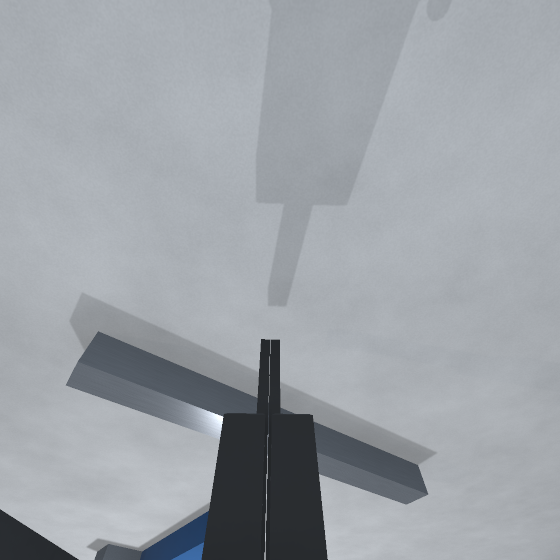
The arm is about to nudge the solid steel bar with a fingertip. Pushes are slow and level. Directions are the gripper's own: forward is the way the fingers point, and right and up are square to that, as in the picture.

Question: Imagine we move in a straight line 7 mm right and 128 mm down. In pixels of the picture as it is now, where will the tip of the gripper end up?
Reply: (277, 480)

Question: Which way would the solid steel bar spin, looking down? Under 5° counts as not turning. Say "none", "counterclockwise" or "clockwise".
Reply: counterclockwise

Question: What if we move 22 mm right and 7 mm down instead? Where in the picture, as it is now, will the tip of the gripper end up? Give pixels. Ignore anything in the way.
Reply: (316, 358)
